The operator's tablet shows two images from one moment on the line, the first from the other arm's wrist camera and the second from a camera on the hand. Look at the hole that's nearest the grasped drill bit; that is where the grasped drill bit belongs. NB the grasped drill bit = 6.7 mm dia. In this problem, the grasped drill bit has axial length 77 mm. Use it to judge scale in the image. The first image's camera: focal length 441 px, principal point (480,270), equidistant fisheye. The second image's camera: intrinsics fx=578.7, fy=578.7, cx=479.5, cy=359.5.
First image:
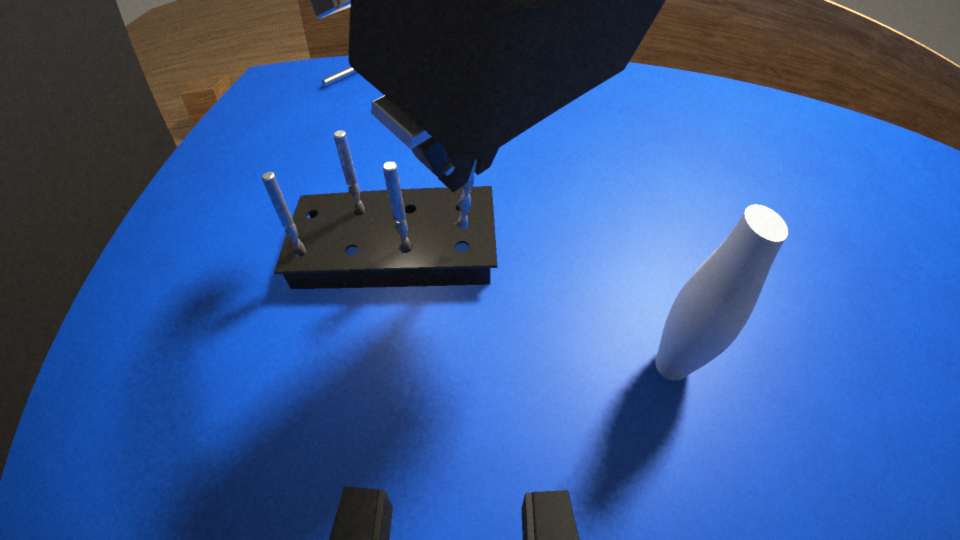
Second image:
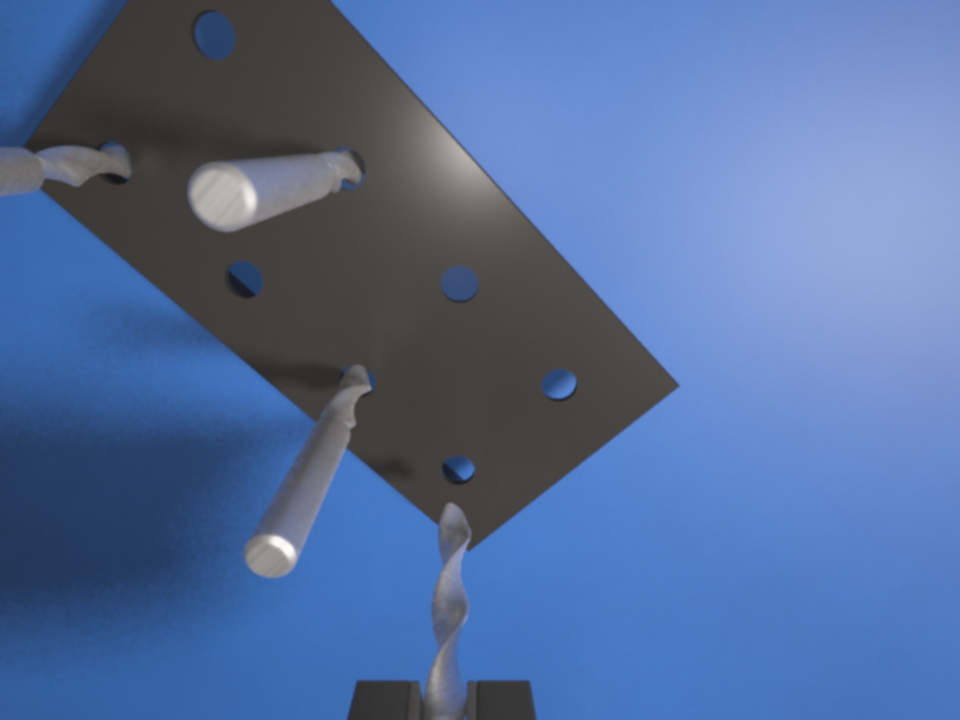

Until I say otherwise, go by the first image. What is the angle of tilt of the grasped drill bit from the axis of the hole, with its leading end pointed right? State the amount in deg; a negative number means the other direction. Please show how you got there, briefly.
Leading end at (461,226)
30 mm back along its center line: (466,187)
If it were straight, that would be at (459,182)
The difference has a component of 6.8 px right
At about 2.11 px/mm, that's 6.8 / 2.11 = 3.2 mm
Its back end leans asin(3.2 / 30) = 6° that way, so its leading end points left
Final answer: -6

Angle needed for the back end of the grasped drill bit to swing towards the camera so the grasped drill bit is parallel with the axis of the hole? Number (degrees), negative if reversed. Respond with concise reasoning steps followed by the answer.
Leading end at (461,226)
30 mm back along its center line: (466,187)
If it were straight, that would be at (459,182)
The difference has a component of 4.7 px towards the camera
At about 1.35 px/mm, that's 4.7 / 1.35 = 3.5 mm
Its back end leans asin(3.5 / 30) = 7° that way, so its leading end points away from the camera
Final answer: -7

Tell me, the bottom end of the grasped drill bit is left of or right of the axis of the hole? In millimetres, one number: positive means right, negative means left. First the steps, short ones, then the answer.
Leading end at (461,226), hole at (462,246)
Gap along the axis ≈ 15.9 mm
Pushed straight in, it lands at (462,246)
Its miss has a component of 0.7 px right
Scale that way ≈ 1.81 px/mm
Offset = 0.7 / 1.81 = 0.4 mm
Final answer: 0.4
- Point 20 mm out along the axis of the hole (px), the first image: (460,220)
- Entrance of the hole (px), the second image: (457,470)
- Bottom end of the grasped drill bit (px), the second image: (455,513)
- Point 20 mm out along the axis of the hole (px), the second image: (454,523)
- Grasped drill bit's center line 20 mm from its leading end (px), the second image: (451,595)
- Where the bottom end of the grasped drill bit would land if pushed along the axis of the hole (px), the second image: (458,472)
